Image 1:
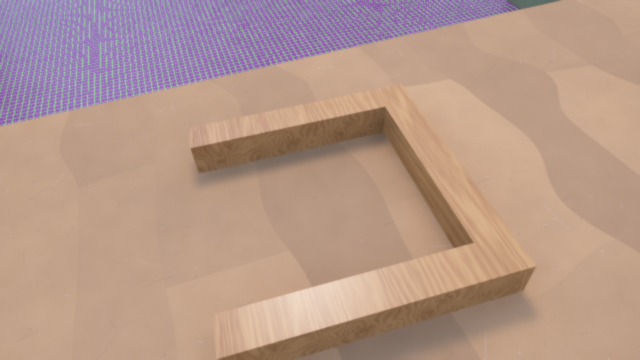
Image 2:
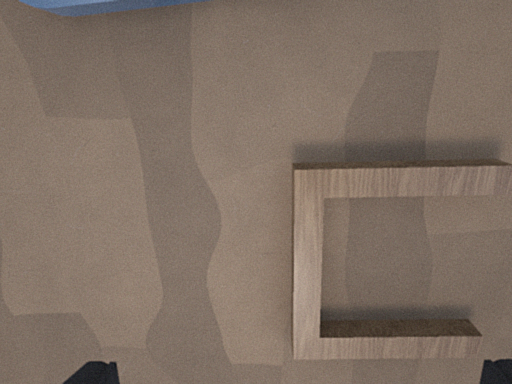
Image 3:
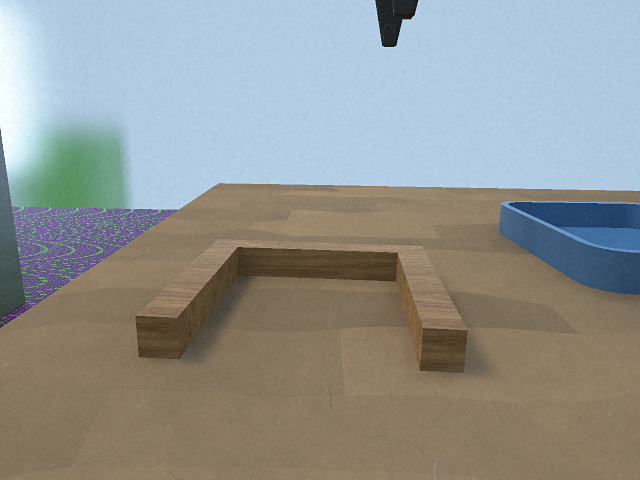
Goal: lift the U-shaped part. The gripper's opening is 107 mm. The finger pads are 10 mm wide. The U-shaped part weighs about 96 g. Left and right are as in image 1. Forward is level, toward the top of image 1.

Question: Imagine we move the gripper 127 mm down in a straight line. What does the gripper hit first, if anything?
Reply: Nothing
